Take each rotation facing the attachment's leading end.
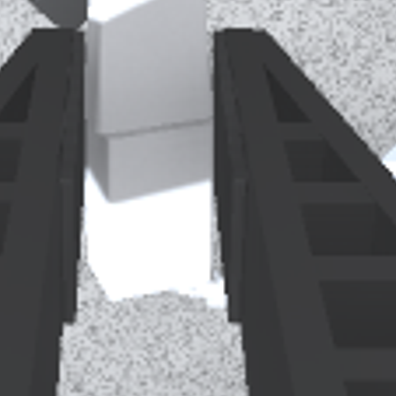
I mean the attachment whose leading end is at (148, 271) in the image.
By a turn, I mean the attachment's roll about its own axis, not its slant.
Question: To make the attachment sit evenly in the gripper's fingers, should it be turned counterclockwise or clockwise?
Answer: counterclockwise
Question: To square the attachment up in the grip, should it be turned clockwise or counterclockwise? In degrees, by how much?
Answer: counterclockwise, 18.4 degrees
